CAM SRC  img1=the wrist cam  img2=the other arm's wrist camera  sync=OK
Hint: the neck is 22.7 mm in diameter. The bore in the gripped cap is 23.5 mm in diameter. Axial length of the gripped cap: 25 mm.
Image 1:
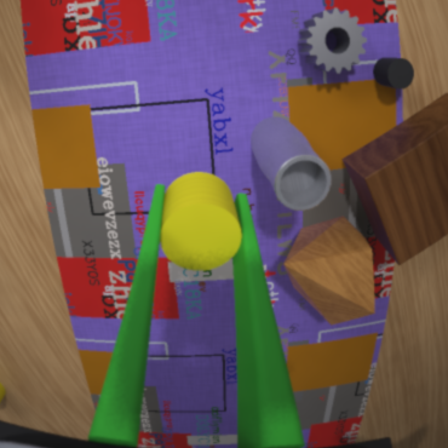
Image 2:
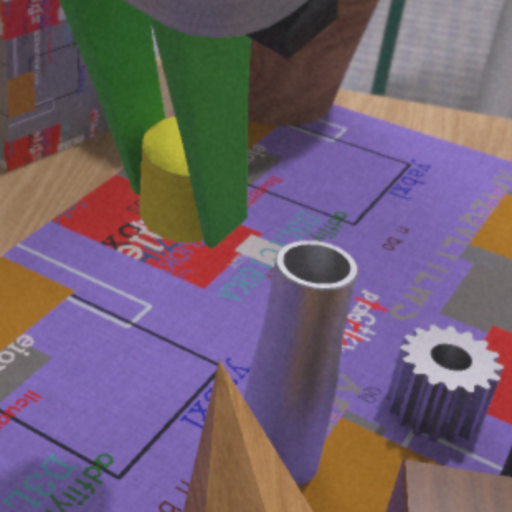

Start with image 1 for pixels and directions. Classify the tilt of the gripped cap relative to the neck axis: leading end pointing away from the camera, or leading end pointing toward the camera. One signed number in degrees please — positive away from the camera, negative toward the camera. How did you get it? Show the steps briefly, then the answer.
If it were straight, the gripped cap would be seen about 21° from end-on
It's seen about 29° from end-on
Its back end leans 29 - 21 = 8° away from the camera, so its leading end points toward the camera
Answer: -8
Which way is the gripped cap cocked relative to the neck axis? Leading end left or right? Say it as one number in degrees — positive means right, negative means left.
-2
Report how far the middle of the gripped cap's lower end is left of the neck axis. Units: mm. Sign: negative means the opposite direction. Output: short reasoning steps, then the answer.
Leading end at (198, 203), neck at (303, 183)
Gap along the axis ≈ 2.0 mm
Pushed straight on, it lands at (198, 201)
Its miss has a component of 107.0 px left
Scale that way ≈ 2.64 px/mm
Offset = 107.0 / 2.64 = 40.5 mm
Answer: 40.5
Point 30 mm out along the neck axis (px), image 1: (323, 213)
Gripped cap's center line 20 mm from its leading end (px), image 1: (200, 231)
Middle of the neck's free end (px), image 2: (316, 263)
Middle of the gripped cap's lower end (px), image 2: (184, 211)
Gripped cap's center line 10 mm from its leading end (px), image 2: (187, 185)
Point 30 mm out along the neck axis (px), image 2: (335, 170)
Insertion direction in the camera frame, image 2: [-0.04, 0.79, 0.61]
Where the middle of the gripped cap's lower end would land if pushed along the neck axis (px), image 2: (184, 217)
